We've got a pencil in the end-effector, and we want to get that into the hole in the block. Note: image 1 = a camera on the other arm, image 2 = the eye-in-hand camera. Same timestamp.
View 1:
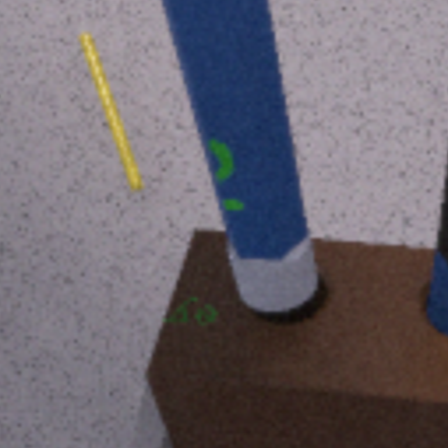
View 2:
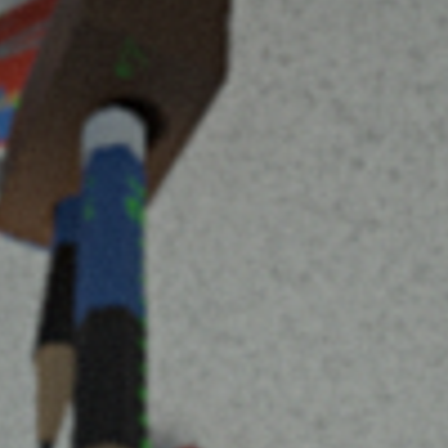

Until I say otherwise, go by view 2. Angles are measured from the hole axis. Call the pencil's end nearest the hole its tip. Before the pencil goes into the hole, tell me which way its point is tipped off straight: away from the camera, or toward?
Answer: Away
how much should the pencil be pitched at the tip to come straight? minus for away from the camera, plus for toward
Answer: +4.5°
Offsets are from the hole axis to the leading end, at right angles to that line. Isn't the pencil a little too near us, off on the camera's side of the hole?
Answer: Yes
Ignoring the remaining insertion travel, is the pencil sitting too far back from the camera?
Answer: No.
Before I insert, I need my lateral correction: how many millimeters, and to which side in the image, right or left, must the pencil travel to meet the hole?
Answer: 3.0 mm, right
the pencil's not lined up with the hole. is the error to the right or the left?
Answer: to the left
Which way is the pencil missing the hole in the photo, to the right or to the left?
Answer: It's missing it to the left.
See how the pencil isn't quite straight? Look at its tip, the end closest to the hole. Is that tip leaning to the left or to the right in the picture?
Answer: Left
